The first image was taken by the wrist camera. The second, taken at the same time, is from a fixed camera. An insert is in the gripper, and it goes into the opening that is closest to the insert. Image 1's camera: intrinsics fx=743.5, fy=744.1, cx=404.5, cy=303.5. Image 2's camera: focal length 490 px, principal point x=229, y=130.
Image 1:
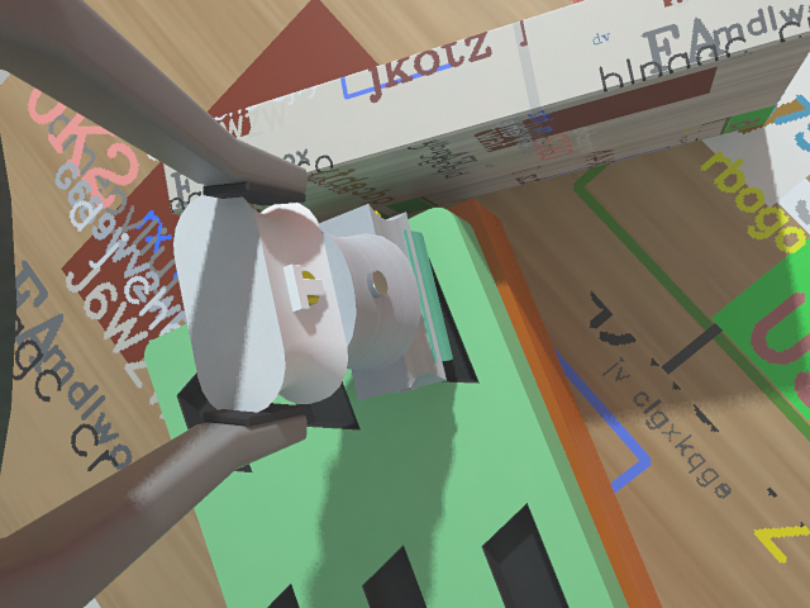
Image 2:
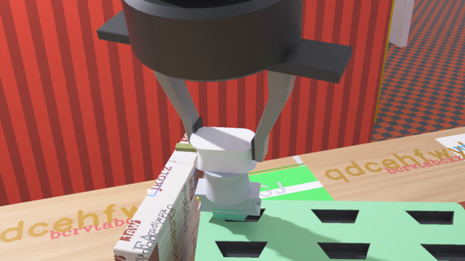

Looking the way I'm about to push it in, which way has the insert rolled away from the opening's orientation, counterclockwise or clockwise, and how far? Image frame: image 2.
Clockwise, 8°.

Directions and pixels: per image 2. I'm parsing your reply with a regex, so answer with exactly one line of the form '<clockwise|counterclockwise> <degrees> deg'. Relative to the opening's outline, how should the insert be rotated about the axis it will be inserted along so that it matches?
counterclockwise 8 deg

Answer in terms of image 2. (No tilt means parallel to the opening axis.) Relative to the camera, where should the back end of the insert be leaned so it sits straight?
Away from the camera

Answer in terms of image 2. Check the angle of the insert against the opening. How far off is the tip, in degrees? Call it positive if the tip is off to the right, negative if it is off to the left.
+3°

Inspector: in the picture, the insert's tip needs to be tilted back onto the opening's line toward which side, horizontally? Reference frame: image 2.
Left

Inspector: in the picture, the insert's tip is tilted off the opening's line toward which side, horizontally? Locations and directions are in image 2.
Right

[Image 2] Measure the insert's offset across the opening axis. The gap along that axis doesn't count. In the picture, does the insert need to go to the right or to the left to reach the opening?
It needs to go to the right.

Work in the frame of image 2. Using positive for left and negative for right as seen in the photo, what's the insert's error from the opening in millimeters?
+7.1 mm

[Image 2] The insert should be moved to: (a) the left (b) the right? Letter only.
b
